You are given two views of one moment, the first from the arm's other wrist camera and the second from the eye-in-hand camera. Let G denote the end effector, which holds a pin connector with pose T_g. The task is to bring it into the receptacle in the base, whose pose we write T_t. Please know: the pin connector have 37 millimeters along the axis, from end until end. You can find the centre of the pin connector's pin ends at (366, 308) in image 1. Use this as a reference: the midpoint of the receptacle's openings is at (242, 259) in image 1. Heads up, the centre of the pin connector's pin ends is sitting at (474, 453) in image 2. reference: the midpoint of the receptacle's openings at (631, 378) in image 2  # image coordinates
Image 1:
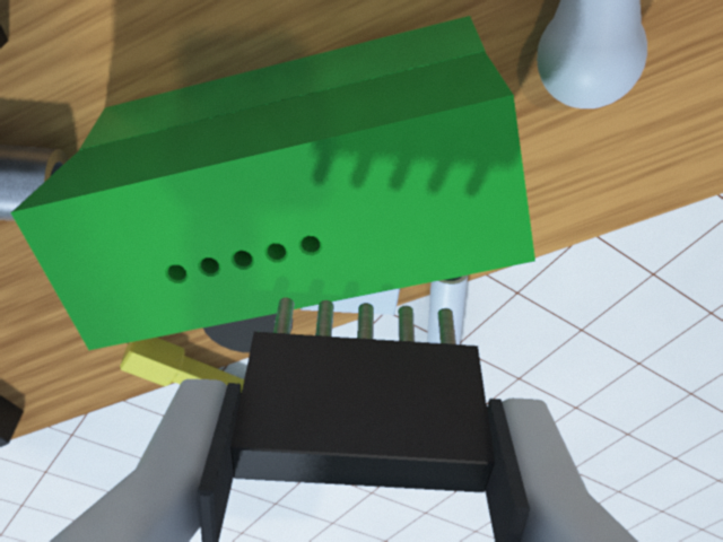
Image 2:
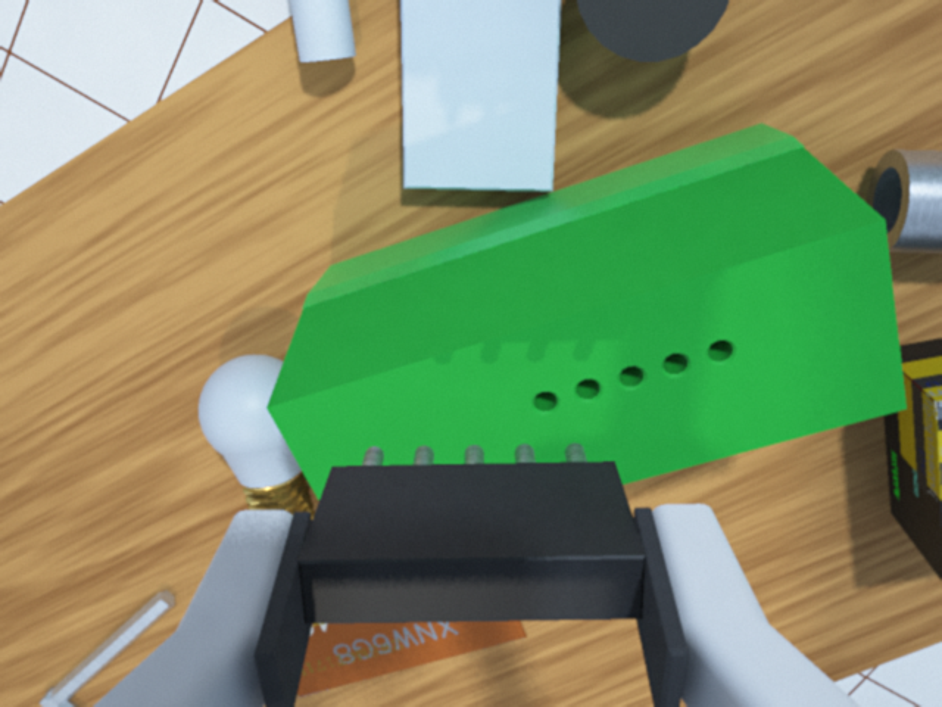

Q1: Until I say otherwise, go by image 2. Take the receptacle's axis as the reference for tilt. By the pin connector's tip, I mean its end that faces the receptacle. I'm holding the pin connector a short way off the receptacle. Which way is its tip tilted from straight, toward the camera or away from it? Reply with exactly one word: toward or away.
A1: away
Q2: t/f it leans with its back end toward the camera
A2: true
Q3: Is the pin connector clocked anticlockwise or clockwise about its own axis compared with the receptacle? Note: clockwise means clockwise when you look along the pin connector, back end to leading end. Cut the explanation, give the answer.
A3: Clockwise
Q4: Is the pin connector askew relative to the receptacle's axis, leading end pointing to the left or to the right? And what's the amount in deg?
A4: Left, 1 degree
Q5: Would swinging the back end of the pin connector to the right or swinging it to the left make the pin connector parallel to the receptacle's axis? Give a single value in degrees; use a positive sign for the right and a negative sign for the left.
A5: -1
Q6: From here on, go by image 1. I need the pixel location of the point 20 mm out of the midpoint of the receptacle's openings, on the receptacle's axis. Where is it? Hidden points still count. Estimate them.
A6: (225, 309)
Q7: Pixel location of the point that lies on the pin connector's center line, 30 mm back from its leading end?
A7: (362, 435)
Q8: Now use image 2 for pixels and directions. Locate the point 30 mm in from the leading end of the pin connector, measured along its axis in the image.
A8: (472, 559)
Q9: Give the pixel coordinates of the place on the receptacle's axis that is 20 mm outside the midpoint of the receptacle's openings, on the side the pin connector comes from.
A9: (652, 445)
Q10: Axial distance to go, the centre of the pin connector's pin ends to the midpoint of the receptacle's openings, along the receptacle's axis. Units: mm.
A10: 18.8 mm
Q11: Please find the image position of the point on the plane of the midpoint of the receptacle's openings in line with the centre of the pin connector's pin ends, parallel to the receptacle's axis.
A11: (474, 389)
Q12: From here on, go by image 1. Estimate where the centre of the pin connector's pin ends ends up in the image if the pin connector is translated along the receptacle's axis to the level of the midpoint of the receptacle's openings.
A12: (367, 261)
